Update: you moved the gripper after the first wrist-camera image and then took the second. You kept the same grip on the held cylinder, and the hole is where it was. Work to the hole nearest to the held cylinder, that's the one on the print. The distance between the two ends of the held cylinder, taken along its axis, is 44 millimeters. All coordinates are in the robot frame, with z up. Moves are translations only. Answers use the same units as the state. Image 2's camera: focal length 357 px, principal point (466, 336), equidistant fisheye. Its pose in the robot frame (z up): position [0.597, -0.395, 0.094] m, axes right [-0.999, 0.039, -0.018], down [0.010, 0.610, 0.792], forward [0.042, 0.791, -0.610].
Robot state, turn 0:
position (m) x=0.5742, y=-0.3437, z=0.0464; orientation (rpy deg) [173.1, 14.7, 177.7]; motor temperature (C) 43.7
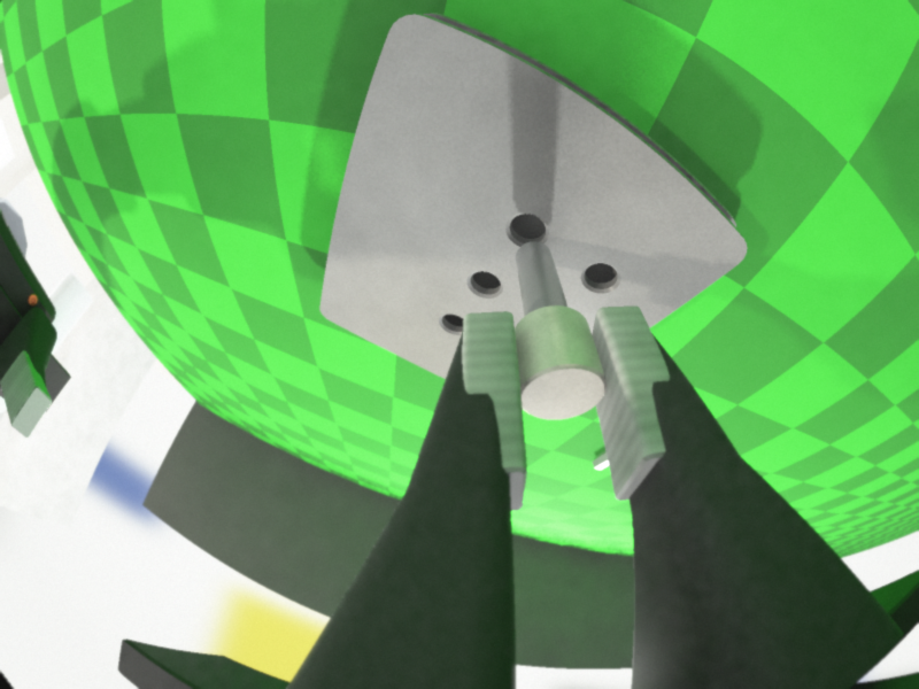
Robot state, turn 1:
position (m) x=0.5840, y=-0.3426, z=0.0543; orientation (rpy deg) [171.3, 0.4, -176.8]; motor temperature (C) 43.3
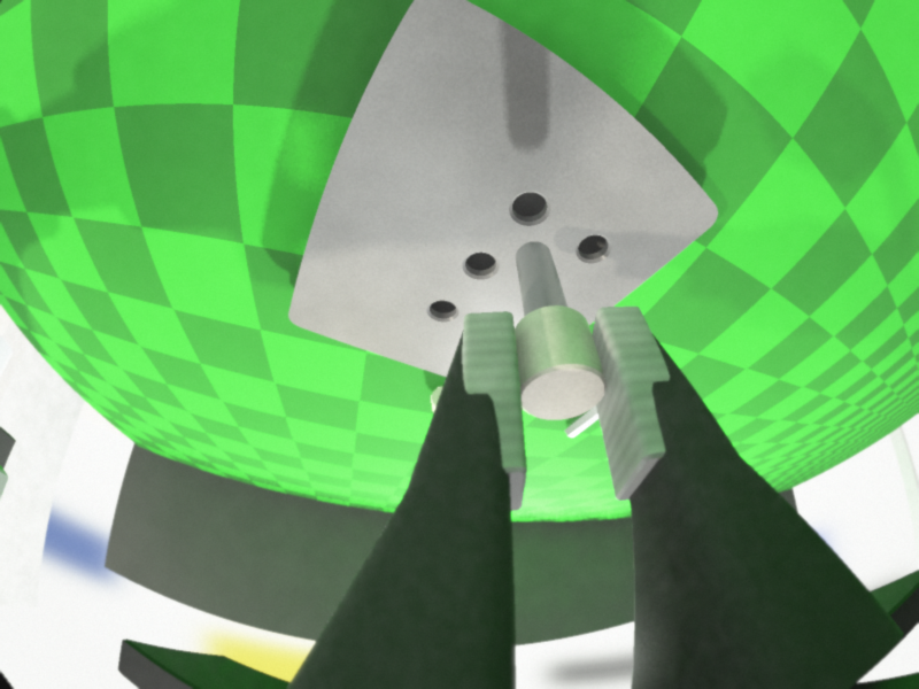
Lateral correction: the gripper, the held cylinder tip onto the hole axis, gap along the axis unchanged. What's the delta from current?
x=0.0000, y=-0.0069, z=0.0000

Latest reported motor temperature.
43.3 C

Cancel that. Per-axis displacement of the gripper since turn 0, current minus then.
x=0.0098, y=0.0011, z=0.0079
